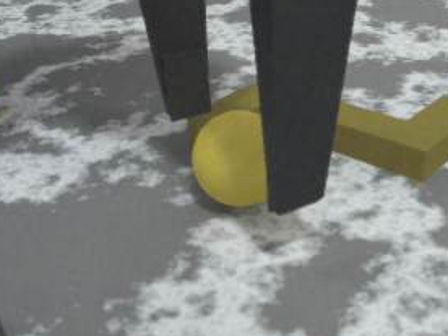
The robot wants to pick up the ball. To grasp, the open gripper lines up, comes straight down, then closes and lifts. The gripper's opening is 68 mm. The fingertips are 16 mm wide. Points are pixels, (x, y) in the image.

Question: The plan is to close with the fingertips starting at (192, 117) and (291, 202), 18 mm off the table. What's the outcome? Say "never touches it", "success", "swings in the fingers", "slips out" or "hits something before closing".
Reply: success
